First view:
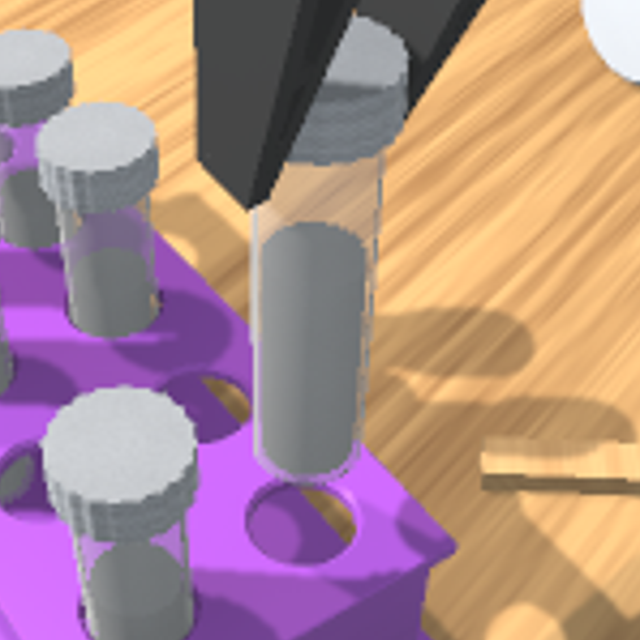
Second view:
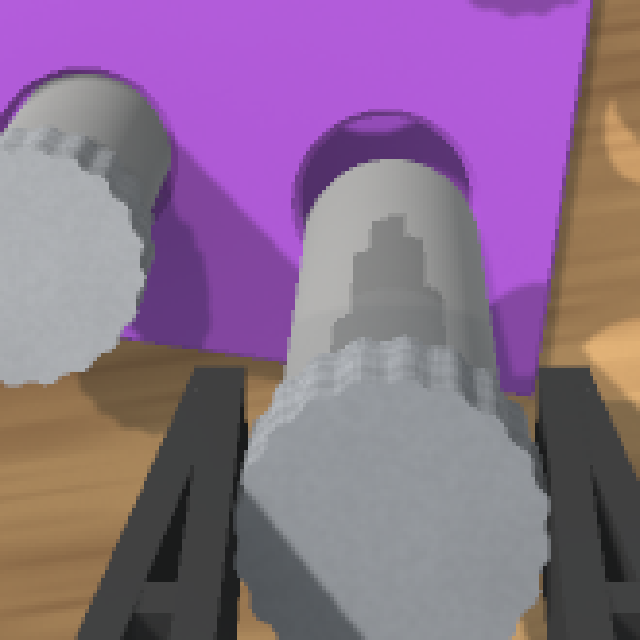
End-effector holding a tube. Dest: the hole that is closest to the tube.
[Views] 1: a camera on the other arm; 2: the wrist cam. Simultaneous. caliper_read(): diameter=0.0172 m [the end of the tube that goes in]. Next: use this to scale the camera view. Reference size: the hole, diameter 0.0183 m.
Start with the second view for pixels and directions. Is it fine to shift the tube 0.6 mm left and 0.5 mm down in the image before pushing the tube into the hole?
Yes. It's already straight, so go ahead.

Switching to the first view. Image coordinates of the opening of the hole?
(303, 519)

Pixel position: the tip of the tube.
(306, 447)

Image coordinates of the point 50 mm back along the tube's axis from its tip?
(316, 203)

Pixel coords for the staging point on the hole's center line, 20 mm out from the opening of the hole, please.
(306, 442)

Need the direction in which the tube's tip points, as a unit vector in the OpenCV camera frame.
[0.04, 0.67, 0.74]

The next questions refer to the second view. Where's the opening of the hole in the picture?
(385, 202)

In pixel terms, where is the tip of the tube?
(391, 242)

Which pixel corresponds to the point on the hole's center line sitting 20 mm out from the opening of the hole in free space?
(385, 254)

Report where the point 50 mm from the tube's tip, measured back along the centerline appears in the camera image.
(391, 415)

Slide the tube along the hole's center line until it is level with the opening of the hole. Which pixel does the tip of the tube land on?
(391, 197)

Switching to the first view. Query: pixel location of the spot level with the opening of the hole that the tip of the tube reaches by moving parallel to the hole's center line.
(303, 515)
